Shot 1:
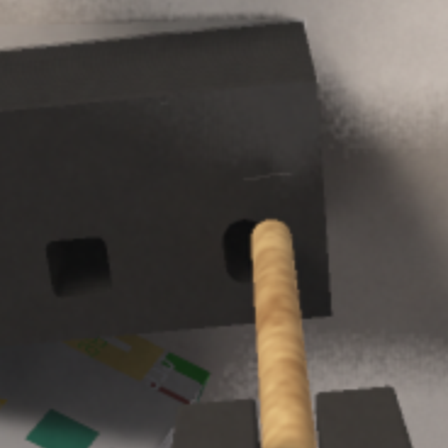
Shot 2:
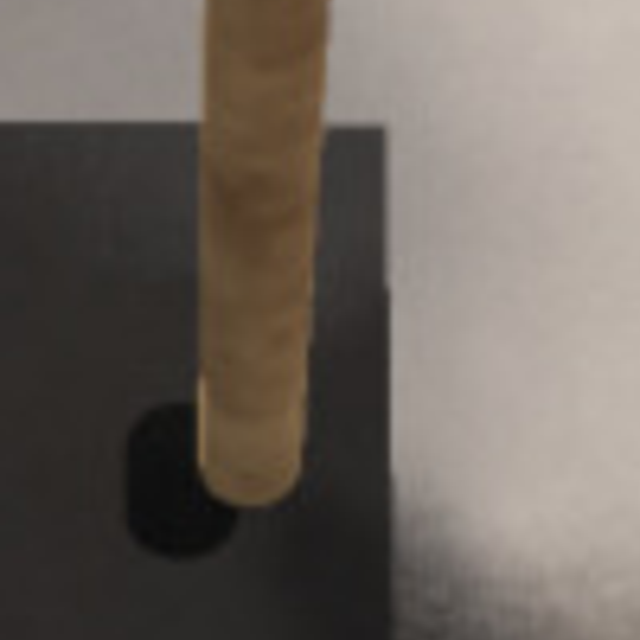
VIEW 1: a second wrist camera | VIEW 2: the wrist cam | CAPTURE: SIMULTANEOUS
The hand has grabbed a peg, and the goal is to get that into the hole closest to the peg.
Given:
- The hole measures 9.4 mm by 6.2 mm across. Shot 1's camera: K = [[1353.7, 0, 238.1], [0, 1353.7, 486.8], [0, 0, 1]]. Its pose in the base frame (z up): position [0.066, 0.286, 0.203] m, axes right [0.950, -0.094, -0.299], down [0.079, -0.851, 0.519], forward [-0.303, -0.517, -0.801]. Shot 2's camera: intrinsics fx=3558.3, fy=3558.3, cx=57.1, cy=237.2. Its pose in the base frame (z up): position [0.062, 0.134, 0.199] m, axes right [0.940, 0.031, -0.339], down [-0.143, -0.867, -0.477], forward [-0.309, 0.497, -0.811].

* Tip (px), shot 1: (272, 249)
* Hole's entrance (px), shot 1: (246, 252)
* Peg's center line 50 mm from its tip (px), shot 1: (287, 426)
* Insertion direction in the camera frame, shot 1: [-0.01, -0.52, 0.86]
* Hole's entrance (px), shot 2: (181, 480)
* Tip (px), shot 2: (250, 436)
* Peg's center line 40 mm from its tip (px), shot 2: (265, 19)
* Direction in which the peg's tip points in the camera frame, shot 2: [0.03, 0.50, 0.87]
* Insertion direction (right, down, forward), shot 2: [0.03, 0.50, 0.87]
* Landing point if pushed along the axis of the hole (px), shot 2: (249, 460)
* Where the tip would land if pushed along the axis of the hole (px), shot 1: (271, 241)
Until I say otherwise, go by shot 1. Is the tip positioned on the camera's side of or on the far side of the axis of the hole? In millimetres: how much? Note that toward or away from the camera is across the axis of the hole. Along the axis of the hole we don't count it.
Camera's side, 1.3 mm
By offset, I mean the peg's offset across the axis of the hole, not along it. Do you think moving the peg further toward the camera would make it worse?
Yes
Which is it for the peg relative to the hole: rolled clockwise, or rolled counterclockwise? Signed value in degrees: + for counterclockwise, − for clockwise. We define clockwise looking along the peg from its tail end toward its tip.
0
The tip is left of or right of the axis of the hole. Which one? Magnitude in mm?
Right, 3.6 mm
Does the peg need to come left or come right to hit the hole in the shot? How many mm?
Left, 3.6 mm
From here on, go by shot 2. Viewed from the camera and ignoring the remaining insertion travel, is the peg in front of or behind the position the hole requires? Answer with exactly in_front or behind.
behind
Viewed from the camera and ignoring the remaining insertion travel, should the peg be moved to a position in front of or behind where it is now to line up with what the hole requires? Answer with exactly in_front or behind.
in_front
